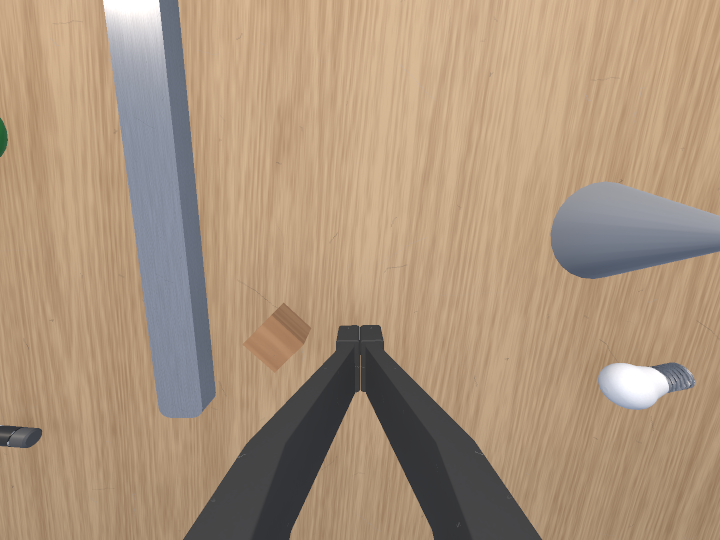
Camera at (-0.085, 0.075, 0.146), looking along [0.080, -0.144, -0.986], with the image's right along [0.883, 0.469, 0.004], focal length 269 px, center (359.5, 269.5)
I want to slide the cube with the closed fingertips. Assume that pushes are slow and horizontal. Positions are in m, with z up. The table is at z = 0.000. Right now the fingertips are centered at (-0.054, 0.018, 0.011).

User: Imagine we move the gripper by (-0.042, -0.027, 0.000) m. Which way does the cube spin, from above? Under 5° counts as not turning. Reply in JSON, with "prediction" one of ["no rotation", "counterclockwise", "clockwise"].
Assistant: {"prediction": "clockwise"}

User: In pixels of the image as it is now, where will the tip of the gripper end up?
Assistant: (266, 354)

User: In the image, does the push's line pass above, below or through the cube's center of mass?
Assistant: Below it
